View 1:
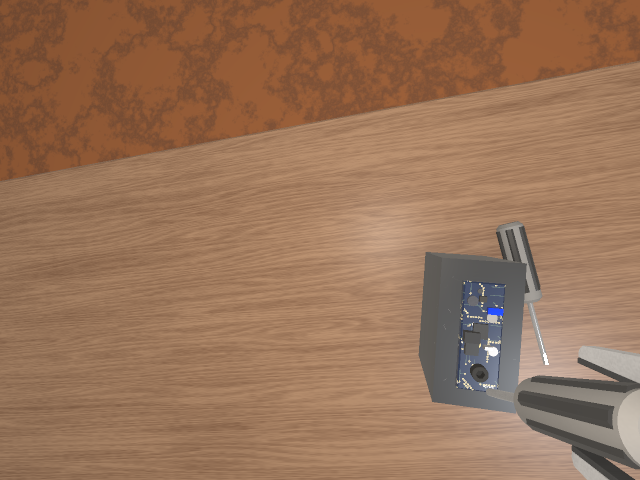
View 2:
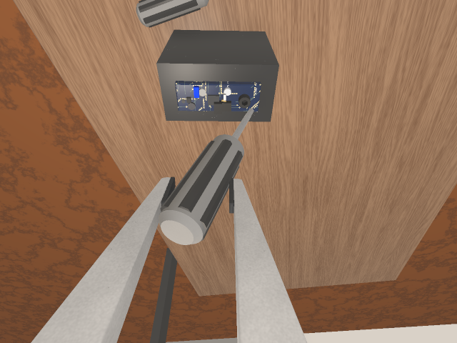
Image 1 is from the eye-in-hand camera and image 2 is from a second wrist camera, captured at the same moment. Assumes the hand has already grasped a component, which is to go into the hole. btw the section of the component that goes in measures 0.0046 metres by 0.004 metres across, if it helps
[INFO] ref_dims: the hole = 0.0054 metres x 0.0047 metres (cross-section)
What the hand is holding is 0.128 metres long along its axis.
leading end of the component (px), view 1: (489, 392)
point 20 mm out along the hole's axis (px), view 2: (246, 115)
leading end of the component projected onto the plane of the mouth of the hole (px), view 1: (482, 382)
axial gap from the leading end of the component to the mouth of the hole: 15.2 mm

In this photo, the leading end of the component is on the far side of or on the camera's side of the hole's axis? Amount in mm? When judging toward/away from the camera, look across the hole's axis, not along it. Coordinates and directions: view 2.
camera's side, 0.6 mm
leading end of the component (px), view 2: (251, 110)
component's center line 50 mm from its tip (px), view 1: (528, 401)
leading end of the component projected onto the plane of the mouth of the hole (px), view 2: (249, 101)

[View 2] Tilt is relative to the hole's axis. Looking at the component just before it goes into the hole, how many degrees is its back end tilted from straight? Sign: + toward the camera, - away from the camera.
+8°

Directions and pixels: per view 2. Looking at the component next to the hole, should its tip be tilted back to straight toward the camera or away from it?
Its tip should be tilted back toward the camera.
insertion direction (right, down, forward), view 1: [0.18, -0.01, 0.98]
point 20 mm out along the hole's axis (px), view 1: (489, 387)
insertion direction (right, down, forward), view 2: [-0.01, -0.68, 0.73]

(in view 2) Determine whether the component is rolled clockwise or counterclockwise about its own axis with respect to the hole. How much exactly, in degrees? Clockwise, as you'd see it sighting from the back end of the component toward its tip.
Can't tell exactly from this view: probably between 24° clockwise and 9° counterclockwise. A closer look or another angle would help.
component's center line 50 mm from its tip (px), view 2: (232, 141)
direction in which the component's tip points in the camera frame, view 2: [0.32, -0.59, 0.74]
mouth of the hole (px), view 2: (244, 103)
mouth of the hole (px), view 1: (480, 374)

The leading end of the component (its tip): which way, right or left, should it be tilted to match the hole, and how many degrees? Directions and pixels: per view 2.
Left, 18°

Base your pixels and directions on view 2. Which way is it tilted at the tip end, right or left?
right
